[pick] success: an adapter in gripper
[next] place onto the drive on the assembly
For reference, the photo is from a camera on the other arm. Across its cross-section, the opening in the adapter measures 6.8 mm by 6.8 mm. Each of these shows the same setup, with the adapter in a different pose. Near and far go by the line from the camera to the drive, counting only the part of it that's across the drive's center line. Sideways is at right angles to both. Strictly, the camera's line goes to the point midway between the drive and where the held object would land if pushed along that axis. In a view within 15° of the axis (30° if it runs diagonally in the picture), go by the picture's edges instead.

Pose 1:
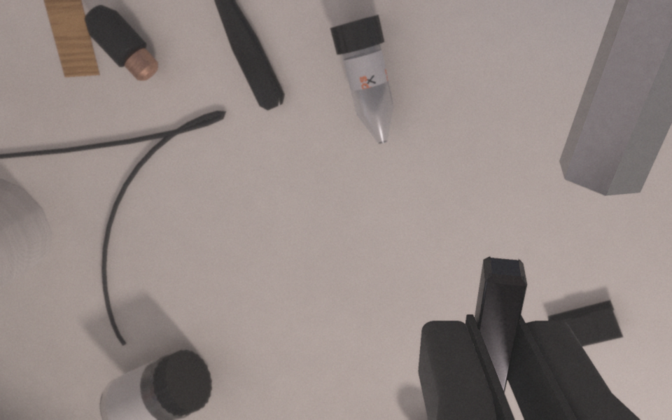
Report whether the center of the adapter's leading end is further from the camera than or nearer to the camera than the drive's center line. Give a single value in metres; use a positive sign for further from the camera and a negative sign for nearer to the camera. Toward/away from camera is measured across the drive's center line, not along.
0.0253
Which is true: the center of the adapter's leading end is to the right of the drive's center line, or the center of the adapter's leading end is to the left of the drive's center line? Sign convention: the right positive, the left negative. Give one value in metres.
0.0110
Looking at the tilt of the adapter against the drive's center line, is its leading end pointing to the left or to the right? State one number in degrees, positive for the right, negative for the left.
-6
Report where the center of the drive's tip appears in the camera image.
(505, 266)

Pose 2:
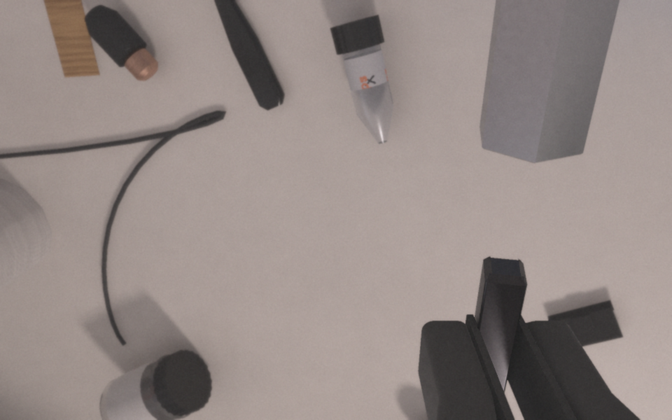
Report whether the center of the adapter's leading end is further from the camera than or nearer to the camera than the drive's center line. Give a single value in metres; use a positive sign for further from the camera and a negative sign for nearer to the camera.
0.0000
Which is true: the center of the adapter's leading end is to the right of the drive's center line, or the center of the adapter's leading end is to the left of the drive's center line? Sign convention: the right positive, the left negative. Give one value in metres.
0.0000
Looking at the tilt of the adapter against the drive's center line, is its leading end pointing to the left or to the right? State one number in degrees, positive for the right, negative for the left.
0
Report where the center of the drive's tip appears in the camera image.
(505, 266)

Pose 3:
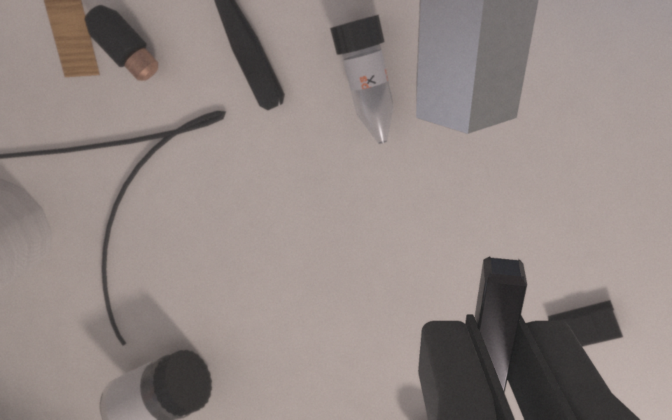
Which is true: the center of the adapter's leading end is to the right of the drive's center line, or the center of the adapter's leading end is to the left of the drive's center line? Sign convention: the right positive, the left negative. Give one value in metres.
-0.0090
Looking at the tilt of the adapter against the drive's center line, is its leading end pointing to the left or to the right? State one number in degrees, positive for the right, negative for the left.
-1
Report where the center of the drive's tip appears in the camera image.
(505, 266)

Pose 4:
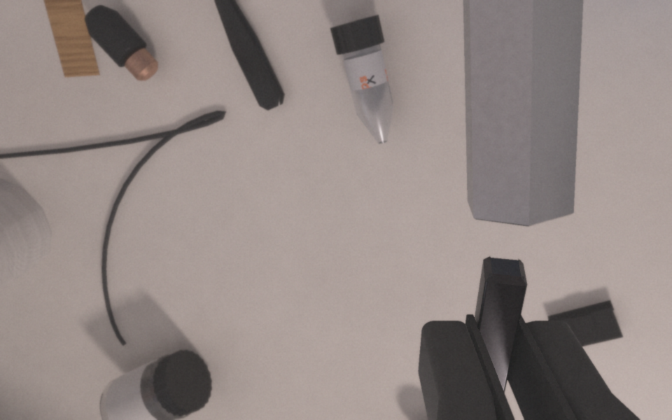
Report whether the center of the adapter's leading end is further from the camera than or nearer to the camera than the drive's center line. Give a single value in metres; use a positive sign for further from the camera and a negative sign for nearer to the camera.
-0.0045
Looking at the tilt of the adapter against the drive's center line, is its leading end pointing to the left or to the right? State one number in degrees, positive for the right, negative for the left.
9
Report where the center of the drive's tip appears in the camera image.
(505, 266)

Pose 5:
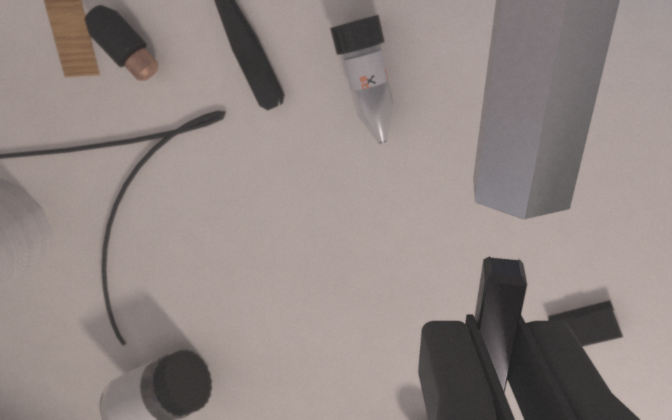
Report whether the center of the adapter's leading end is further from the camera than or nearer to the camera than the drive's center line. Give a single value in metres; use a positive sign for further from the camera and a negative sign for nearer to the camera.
0.0000
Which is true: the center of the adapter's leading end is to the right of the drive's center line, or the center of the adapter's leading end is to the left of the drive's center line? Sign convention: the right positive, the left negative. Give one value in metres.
0.0000
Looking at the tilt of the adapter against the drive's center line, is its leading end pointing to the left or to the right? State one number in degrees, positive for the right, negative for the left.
0
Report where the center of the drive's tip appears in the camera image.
(505, 266)

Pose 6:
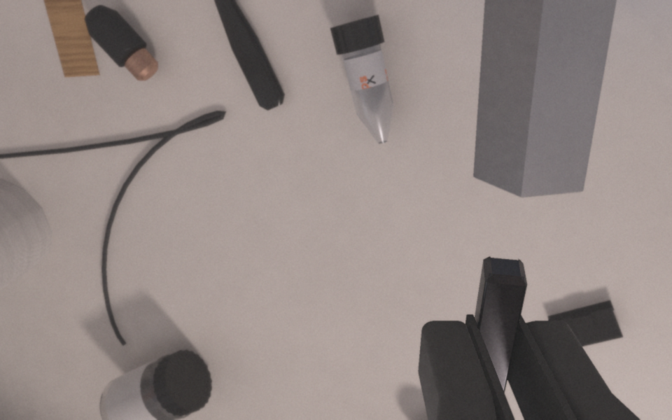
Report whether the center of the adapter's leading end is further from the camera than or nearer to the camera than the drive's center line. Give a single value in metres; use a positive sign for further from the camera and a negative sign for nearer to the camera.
-0.0078
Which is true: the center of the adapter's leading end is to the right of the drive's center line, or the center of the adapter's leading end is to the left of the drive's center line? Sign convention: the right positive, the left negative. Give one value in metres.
0.0010
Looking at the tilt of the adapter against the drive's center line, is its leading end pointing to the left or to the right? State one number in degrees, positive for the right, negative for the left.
3
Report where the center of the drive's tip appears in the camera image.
(505, 266)
